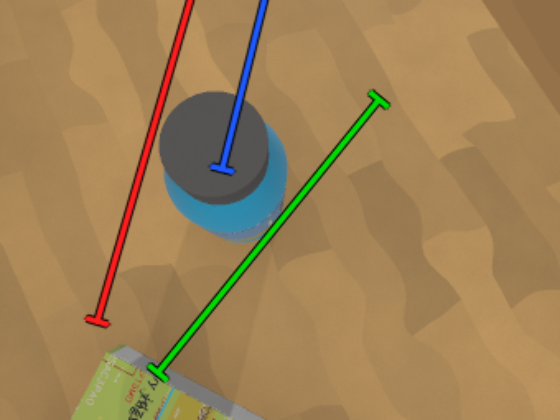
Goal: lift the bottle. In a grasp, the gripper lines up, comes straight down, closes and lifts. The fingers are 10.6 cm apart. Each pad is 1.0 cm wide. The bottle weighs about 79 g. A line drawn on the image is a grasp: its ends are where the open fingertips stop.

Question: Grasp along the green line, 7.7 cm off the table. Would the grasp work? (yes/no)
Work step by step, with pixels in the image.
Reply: Open fingertips: (157, 372) and (378, 99)
Way in: clear.
Between the pads: nothing. They close 0.1 cm to the side of it.
Answer: no
